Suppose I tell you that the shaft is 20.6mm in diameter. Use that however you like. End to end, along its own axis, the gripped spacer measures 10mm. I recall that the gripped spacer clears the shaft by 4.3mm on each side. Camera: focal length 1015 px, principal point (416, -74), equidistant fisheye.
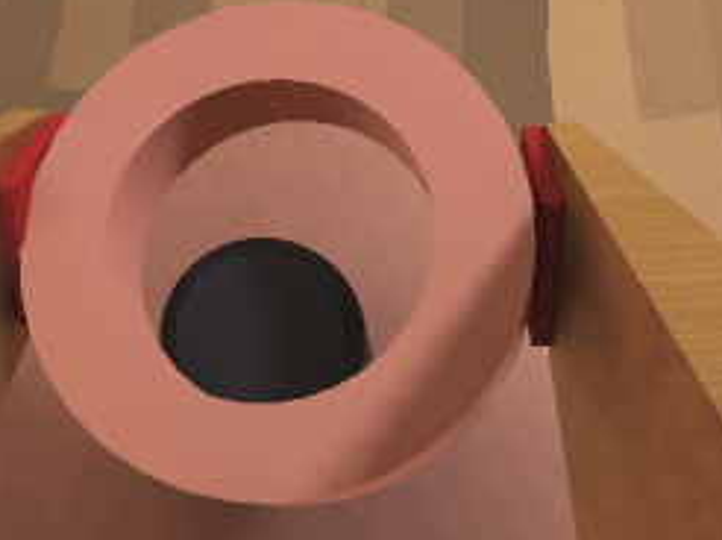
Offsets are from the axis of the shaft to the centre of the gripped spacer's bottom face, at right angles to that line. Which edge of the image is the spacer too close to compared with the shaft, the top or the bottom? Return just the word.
top

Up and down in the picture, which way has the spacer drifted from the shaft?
Up
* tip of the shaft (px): (258, 333)
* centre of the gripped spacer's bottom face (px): (288, 263)
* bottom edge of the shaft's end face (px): (255, 417)
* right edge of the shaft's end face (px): (344, 336)
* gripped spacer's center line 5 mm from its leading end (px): (276, 249)
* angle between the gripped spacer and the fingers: 46°
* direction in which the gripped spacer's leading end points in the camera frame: [0.11, 0.55, 0.83]
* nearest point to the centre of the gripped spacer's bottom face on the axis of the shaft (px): (251, 326)
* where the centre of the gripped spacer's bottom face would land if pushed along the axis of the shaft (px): (293, 274)
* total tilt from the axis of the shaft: 7°
